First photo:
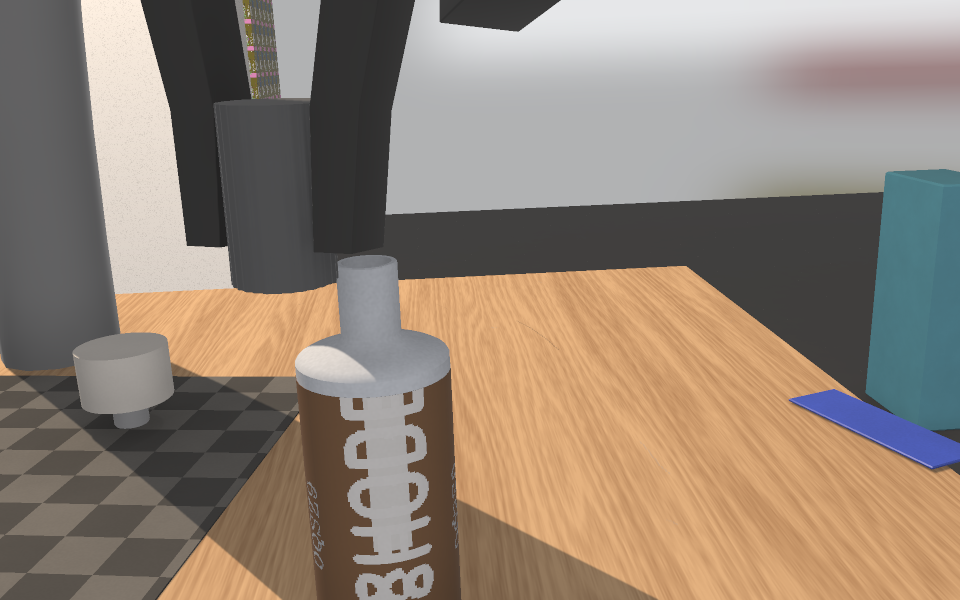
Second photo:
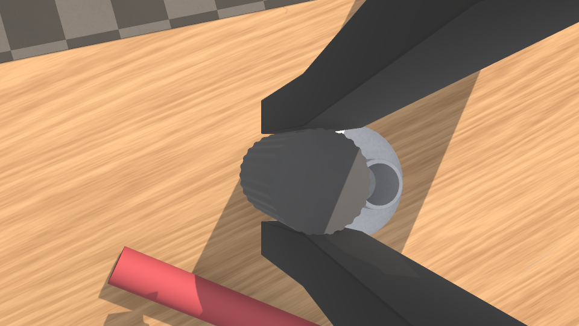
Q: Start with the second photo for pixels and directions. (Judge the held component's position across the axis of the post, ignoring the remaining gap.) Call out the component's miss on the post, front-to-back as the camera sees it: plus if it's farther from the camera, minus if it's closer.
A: -25.7 mm
